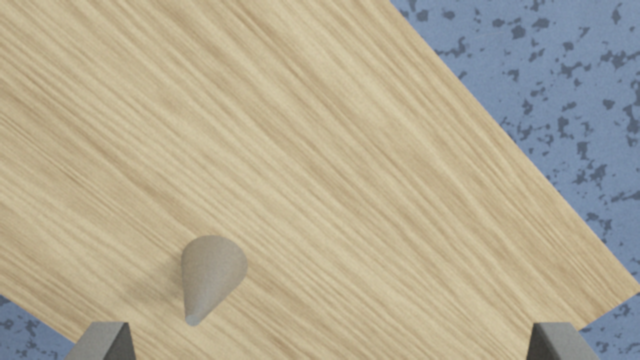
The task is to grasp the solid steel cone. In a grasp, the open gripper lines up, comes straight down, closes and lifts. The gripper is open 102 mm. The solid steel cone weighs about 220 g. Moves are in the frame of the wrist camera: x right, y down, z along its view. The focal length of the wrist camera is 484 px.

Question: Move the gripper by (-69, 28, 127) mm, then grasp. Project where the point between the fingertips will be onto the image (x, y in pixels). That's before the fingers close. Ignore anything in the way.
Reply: (192, 313)

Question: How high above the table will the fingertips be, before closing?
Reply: 49 mm

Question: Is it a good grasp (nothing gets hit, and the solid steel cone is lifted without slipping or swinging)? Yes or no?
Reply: Yes
